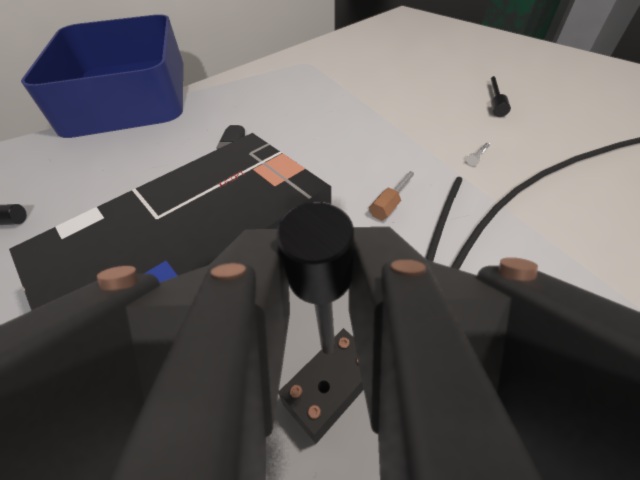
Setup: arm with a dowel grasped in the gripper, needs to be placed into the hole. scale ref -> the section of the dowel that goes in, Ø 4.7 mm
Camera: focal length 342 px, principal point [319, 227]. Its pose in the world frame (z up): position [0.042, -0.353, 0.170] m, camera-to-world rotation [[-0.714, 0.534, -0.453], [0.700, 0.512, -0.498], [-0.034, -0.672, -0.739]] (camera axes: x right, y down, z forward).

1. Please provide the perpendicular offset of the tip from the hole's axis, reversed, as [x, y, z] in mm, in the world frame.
[1.8, -1.6, 0.0]

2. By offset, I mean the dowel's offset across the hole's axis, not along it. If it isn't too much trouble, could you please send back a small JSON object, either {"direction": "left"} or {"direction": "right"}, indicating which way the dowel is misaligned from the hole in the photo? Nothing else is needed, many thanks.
{"direction": "right"}

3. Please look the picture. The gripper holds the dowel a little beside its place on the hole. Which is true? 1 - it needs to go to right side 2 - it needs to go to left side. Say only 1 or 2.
2

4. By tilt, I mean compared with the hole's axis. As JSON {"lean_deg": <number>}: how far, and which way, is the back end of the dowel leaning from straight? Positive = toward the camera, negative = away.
{"lean_deg": 5}

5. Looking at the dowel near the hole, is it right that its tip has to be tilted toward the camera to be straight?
Yes

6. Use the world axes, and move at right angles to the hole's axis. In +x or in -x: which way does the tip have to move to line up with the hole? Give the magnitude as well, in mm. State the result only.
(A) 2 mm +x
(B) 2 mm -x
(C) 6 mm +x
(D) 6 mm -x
A

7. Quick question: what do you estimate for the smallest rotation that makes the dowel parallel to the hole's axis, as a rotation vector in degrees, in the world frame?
[3, -4, 0]

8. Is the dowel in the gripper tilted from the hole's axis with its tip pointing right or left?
right

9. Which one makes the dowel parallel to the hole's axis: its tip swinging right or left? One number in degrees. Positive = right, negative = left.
-2

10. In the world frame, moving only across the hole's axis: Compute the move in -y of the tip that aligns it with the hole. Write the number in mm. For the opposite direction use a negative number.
2
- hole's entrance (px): [323, 386]
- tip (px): [328, 347]
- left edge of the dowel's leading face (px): [321, 347]
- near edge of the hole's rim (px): [324, 393]
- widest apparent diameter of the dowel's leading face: 14 px
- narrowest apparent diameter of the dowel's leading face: 14 px
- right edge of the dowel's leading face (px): [335, 346]
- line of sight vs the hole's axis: 17°
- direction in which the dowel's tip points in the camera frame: [0.06, 0.61, 0.79]
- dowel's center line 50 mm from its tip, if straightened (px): [324, 255]
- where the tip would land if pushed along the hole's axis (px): [329, 386]
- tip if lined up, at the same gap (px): [320, 347]
